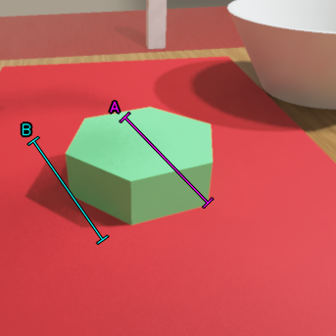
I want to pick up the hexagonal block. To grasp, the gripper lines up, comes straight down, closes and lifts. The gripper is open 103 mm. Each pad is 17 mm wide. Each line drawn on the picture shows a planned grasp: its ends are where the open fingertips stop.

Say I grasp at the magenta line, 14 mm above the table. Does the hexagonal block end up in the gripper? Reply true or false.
true
